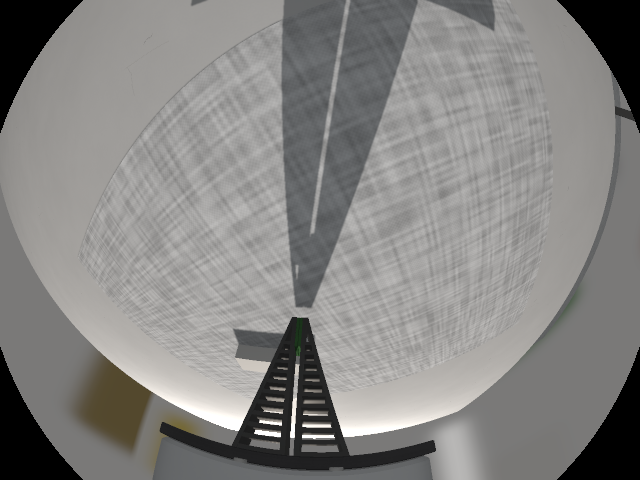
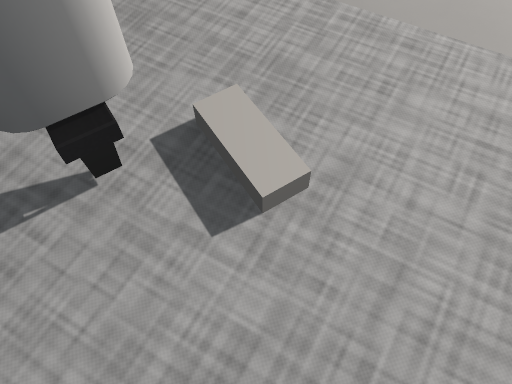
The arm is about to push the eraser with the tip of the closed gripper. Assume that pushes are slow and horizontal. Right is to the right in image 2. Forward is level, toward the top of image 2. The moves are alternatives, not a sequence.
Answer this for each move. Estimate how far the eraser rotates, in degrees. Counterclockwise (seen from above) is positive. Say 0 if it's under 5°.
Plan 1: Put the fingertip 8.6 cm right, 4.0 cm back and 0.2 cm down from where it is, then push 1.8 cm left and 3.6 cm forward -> 0
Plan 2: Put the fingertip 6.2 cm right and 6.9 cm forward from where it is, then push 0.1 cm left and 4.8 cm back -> 15
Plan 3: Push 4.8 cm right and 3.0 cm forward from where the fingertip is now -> -26
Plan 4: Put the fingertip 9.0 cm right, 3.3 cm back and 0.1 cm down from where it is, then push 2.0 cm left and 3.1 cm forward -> 0
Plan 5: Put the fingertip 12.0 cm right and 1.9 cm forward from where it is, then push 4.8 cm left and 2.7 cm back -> -27
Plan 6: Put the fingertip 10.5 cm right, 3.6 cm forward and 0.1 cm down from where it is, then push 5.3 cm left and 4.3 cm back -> -39
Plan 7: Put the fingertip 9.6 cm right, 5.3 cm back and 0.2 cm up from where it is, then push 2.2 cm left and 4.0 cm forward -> 0
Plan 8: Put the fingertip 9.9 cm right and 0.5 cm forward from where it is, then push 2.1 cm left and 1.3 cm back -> -19
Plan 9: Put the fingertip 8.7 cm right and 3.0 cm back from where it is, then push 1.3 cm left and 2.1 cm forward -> 0
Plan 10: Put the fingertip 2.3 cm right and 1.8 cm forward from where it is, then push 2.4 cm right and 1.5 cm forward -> -26
